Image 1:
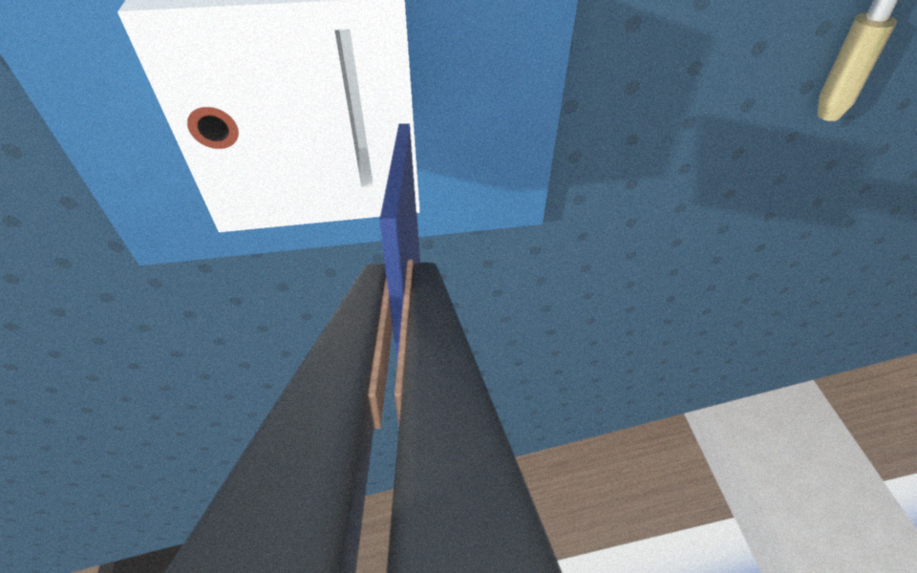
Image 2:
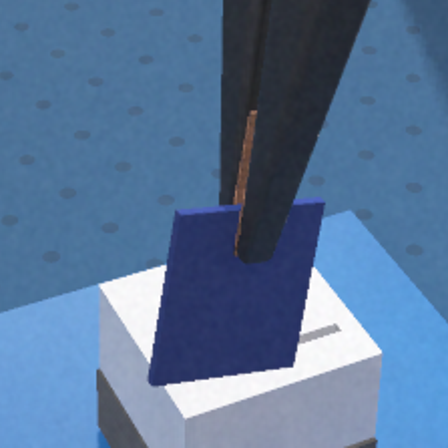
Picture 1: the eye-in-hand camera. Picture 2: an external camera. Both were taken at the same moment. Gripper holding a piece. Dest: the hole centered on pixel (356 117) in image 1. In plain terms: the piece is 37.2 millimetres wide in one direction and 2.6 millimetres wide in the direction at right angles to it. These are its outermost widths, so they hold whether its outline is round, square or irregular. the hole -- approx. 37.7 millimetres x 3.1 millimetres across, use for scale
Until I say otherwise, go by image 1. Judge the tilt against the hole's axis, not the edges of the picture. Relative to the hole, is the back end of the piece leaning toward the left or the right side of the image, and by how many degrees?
Toward the left side, 7 degrees

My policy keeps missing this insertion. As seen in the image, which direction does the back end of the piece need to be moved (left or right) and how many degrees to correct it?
Right, 7 degrees

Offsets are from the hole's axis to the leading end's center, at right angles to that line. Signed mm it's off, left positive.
-10.3 mm

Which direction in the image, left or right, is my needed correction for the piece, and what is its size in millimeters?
Left, 10.3 mm

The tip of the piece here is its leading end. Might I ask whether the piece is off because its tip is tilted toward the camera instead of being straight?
No

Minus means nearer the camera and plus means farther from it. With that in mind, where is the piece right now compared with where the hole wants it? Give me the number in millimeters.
+18.1 mm

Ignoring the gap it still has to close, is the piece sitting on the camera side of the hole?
No

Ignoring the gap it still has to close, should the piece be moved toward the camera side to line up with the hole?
Yes
